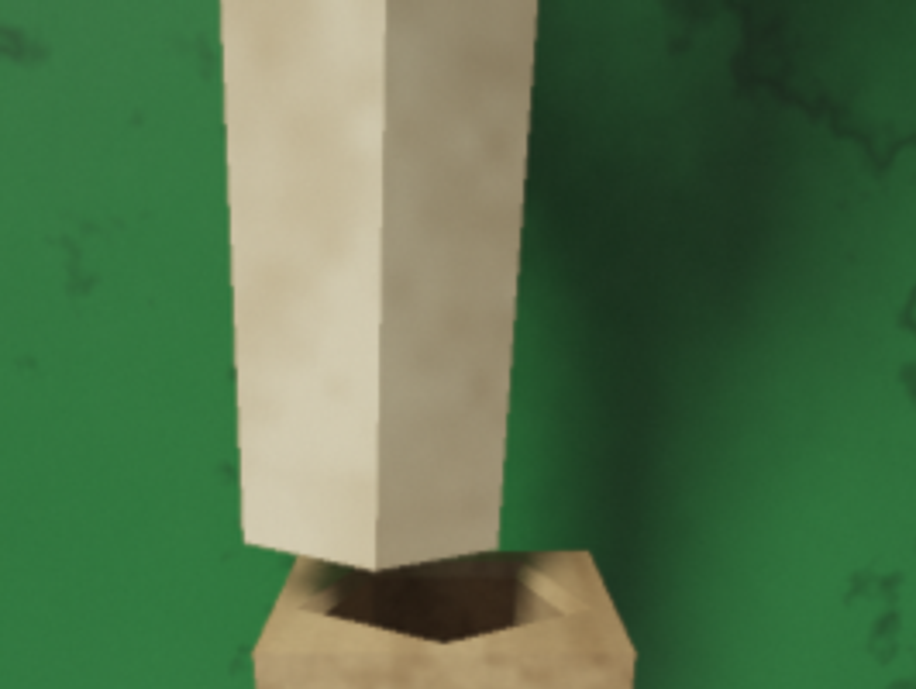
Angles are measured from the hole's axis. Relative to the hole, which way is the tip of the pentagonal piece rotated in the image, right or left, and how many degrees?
Left, 2.8 degrees
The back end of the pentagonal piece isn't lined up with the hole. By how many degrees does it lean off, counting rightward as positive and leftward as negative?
+2.8°
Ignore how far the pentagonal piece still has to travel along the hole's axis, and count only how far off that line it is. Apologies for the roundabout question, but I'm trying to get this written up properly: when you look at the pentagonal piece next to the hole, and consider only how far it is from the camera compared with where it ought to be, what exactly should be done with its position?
Move it closer to the camera
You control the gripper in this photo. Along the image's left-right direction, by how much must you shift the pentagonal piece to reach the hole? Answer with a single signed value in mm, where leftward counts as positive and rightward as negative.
-5 mm
